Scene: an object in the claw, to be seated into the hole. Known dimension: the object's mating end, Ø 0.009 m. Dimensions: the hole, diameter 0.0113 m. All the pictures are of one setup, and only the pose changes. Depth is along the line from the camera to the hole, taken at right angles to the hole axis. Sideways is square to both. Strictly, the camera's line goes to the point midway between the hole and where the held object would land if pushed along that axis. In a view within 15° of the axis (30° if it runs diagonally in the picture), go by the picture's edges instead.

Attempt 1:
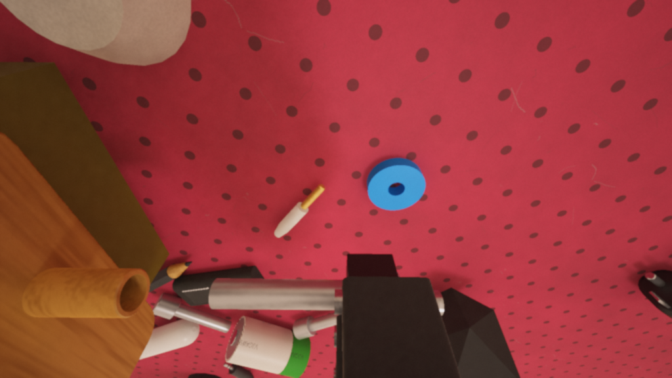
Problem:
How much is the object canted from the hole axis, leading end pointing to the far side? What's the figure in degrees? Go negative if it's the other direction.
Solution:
0

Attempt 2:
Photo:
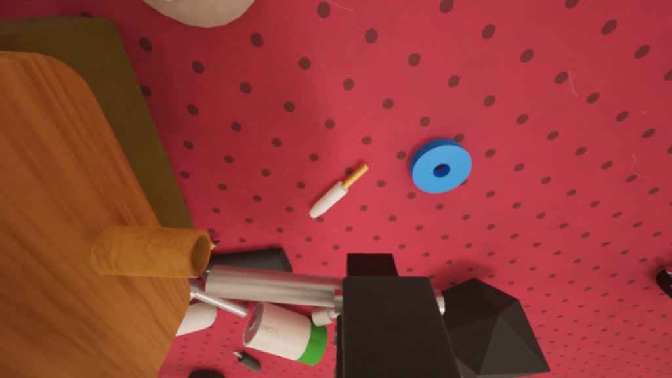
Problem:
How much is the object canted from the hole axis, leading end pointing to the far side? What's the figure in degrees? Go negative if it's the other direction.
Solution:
-3
